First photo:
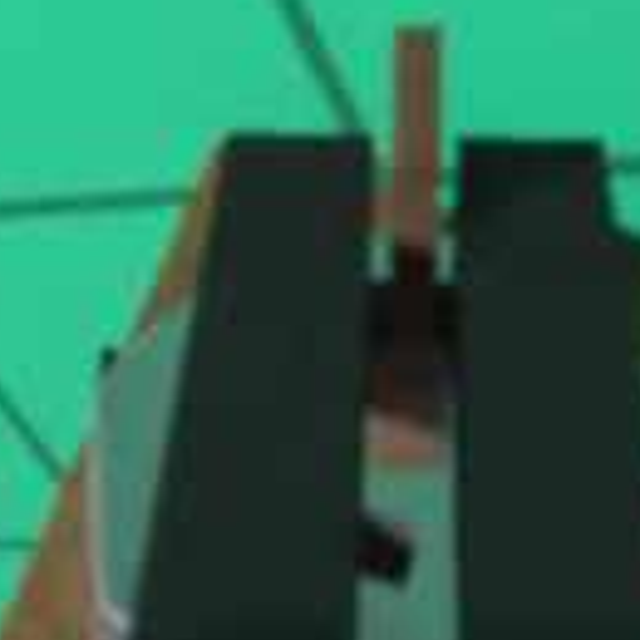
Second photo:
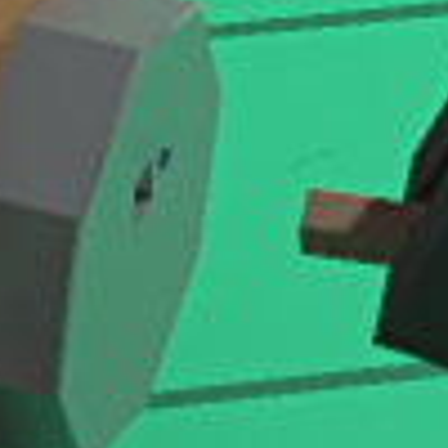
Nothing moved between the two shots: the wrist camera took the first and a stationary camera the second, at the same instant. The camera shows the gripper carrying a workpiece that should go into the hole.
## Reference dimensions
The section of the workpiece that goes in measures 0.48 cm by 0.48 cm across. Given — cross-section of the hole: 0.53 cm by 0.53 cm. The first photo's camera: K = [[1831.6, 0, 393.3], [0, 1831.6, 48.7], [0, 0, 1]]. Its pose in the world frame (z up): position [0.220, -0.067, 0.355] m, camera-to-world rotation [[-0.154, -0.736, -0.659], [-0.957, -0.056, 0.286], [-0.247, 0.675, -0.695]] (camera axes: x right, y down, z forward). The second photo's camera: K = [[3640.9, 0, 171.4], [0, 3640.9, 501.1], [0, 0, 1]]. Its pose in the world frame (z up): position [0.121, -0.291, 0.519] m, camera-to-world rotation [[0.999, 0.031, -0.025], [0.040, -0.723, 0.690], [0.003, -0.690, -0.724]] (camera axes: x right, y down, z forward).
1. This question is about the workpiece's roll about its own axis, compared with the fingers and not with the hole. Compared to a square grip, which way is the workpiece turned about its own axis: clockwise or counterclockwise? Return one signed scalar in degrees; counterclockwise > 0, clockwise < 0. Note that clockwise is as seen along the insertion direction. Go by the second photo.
0

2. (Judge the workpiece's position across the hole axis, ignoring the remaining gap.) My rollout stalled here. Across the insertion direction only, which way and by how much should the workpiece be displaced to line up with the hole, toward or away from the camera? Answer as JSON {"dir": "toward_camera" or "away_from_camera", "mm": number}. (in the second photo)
{"dir": "away_from_camera", "mm": 1.0}

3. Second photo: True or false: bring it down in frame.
True

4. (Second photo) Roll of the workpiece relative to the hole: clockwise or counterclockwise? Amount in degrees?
13° counterclockwise
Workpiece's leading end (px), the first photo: [407, 441]
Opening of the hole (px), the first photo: [378, 545]
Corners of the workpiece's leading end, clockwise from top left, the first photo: [371, 409], [445, 410], [445, 474], [369, 472]
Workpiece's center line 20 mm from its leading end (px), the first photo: [413, 238]
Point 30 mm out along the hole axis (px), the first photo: [445, 293]
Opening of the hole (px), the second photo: [143, 192]
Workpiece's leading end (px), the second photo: [303, 220]
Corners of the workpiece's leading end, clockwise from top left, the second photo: [307, 185], [308, 214], [299, 255], [298, 226]
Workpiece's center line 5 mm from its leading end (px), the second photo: [356, 228]
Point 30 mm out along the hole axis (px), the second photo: [446, 265]
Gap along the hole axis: 16.0 mm
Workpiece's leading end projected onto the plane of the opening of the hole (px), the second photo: [143, 182]
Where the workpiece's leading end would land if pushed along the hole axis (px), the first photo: [375, 563]

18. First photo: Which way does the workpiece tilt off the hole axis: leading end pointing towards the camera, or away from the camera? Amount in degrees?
0°
